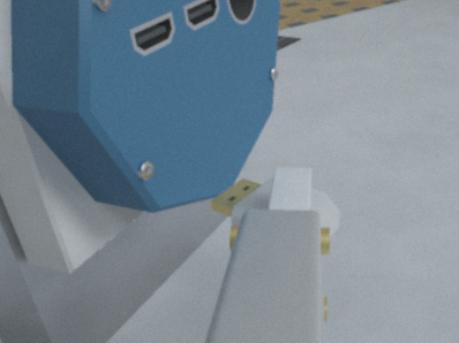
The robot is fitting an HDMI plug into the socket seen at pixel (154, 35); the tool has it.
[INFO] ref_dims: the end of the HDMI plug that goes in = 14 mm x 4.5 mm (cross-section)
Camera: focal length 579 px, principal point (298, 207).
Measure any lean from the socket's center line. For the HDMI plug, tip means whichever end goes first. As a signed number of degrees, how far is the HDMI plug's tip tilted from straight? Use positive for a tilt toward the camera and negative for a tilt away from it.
-5°

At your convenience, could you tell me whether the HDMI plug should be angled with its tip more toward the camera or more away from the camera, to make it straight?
Toward

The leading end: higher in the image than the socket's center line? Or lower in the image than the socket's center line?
Lower

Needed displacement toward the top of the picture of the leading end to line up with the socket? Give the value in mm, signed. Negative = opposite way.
38.5

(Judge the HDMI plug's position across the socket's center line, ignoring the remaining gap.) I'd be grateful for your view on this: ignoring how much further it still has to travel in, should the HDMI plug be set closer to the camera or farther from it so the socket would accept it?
closer

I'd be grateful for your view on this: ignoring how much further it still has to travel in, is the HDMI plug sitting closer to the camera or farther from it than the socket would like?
farther

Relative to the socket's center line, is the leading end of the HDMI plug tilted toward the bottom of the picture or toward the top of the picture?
Up

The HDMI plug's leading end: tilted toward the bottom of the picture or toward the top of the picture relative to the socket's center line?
Up

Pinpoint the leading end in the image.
(227, 196)

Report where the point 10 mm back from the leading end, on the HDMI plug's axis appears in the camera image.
(257, 206)

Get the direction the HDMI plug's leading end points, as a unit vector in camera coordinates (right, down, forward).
[-0.85, -0.29, 0.44]

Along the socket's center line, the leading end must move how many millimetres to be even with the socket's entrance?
14.2 mm

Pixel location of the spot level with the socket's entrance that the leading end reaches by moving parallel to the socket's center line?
(183, 188)
